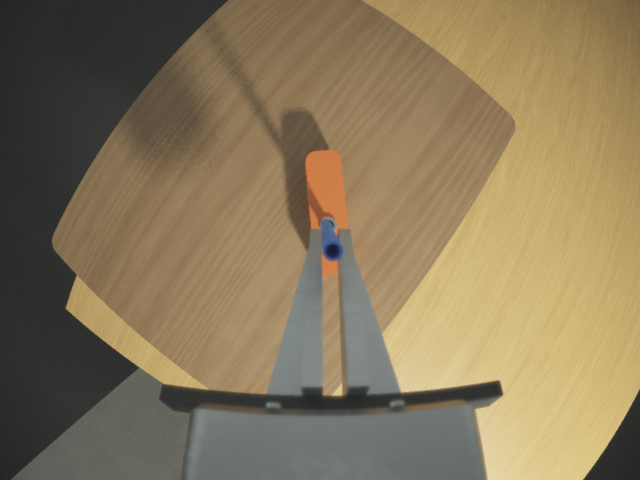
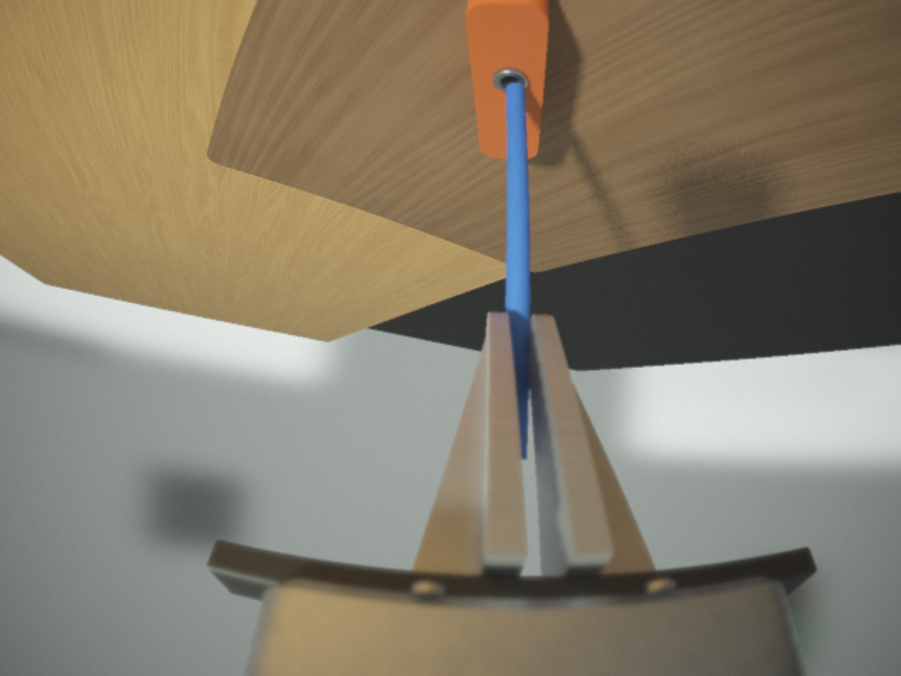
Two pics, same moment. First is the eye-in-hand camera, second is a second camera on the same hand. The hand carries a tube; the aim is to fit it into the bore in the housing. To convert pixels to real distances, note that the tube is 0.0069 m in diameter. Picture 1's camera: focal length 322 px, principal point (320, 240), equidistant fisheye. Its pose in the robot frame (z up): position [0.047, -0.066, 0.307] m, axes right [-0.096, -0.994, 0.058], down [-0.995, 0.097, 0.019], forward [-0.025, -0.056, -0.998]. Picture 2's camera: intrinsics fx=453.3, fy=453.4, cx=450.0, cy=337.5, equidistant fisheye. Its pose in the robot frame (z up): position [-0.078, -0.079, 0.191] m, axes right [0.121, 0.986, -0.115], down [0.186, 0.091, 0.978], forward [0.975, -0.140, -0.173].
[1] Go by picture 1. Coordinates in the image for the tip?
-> (325, 224)
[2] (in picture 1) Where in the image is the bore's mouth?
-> (328, 225)
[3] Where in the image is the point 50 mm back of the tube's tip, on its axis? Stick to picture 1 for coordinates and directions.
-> (327, 230)
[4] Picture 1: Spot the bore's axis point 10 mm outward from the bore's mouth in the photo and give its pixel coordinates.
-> (329, 224)
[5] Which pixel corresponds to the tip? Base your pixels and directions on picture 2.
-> (515, 89)
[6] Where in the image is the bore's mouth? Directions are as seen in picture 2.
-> (509, 83)
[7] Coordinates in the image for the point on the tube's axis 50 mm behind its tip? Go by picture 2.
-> (518, 198)
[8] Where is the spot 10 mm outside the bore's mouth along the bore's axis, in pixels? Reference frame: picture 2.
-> (508, 102)
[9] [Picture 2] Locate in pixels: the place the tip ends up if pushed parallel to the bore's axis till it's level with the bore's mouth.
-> (515, 84)
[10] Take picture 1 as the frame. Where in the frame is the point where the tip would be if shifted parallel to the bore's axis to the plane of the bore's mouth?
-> (325, 224)
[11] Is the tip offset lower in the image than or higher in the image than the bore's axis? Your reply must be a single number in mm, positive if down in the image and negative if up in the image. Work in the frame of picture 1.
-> -0.6
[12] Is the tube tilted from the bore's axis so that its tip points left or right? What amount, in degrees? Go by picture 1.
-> right, 3.3°
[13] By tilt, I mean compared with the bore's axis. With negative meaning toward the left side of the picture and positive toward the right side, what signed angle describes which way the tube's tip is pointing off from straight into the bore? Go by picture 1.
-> +3.3°
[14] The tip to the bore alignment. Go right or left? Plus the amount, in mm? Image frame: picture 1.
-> right, 2.2 mm
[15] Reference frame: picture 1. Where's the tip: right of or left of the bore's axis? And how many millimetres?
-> left, 2.2 mm
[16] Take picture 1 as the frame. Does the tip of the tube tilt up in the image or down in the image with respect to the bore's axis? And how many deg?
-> up, 5.7°
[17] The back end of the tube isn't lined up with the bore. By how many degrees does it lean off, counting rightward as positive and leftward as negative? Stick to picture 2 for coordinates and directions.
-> +3.6°
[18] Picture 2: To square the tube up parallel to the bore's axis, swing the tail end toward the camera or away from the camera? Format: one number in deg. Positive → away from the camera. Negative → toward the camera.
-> +5.5
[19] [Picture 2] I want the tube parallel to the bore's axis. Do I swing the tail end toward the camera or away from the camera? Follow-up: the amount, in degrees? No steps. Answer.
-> away, 5.5°
